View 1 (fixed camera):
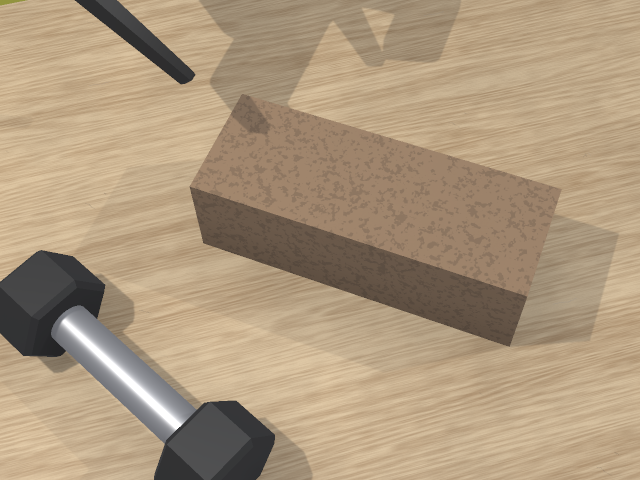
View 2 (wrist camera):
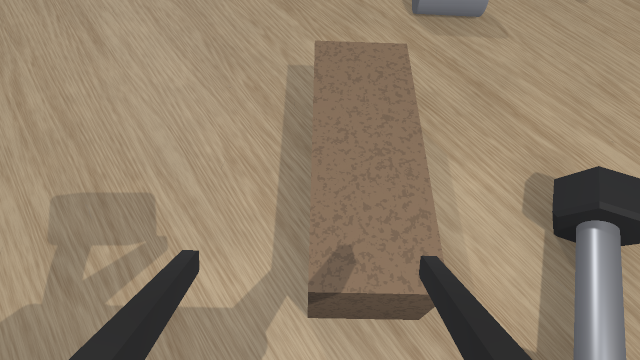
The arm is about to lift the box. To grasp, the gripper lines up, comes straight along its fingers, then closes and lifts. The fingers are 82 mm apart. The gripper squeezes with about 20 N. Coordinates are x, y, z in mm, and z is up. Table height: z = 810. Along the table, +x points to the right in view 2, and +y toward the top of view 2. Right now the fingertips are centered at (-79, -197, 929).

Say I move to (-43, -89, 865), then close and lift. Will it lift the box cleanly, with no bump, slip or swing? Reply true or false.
true
